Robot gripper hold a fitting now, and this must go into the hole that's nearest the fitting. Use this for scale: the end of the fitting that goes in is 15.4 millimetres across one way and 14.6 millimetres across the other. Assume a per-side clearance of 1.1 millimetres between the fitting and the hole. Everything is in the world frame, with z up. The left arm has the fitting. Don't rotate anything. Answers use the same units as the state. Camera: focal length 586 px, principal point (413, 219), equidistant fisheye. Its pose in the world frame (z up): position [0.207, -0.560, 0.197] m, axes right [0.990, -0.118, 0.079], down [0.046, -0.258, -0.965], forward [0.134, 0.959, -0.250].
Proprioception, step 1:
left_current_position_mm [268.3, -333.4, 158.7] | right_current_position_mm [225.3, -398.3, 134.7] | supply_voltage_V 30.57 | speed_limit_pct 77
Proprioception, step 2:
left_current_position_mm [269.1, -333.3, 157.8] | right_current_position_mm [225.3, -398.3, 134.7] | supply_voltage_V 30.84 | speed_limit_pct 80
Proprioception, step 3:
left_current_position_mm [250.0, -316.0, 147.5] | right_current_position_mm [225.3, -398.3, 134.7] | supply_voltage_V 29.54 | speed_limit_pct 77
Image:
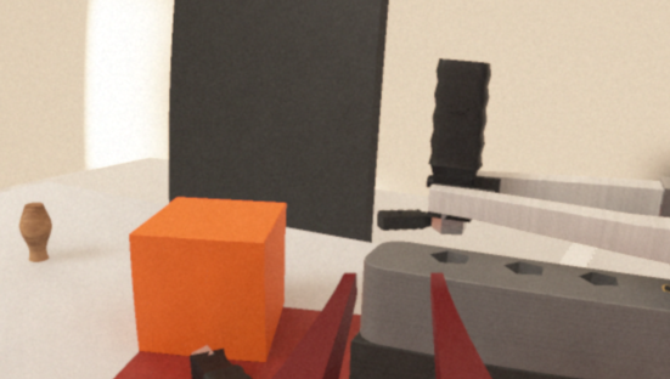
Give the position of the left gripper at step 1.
[268.3, -333.4, 158.7]
